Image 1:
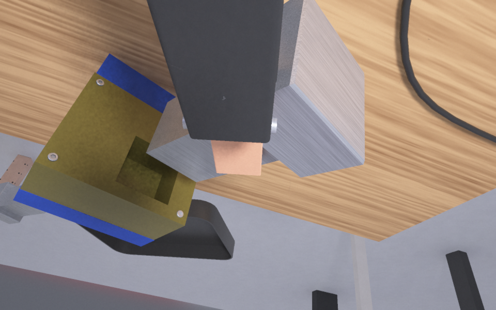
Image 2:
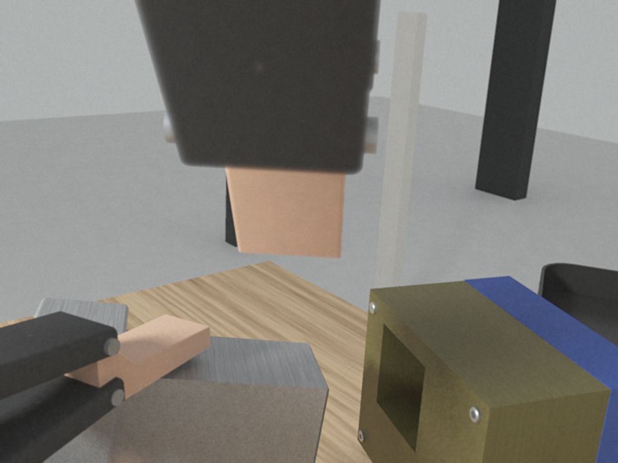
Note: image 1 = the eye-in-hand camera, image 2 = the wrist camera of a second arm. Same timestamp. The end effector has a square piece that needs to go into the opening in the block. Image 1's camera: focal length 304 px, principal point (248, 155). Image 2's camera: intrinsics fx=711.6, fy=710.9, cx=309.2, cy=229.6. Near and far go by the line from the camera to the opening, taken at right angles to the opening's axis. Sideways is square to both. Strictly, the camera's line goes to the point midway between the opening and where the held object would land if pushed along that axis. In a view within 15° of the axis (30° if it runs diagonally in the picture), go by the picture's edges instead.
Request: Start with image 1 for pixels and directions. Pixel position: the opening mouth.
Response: (151, 169)
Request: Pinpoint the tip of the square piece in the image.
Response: (181, 142)
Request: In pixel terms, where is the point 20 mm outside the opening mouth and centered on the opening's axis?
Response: (167, 157)
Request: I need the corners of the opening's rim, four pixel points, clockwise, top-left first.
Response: (135, 135), (181, 160), (167, 205), (115, 181)
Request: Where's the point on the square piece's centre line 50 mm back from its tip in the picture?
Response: (247, 115)
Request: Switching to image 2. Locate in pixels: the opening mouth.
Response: (398, 385)
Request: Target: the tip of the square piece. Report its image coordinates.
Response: (311, 407)
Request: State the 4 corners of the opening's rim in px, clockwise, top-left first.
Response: (383, 323), (425, 367), (415, 453), (376, 401)
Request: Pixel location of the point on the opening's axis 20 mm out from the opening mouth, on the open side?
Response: (346, 392)
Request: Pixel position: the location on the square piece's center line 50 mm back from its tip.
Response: (164, 399)
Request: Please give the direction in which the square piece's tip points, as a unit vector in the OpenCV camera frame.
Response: [0.97, 0.11, 0.23]
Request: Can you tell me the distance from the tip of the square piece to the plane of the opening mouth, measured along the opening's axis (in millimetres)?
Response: 32.5 mm
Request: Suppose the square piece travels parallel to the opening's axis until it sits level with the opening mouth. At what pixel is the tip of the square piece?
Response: (397, 395)
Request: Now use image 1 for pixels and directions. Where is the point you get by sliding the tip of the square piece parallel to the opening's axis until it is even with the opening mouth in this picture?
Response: (153, 164)
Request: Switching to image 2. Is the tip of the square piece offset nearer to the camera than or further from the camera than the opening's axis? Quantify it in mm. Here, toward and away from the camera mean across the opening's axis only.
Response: Further, 2.4 mm
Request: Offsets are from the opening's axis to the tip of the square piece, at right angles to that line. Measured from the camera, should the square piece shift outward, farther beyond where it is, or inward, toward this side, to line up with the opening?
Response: Inward
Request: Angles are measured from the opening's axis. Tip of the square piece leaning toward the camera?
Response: Yes
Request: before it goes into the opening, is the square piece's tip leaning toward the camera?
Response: yes
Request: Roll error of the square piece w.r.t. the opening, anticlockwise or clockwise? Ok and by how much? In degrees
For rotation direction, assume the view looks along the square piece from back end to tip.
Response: Anticlockwise, 2 deg
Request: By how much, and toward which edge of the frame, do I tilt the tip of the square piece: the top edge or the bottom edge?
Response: 10° toward the top edge
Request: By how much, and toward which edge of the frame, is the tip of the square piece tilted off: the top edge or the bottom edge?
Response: 10° toward the bottom edge
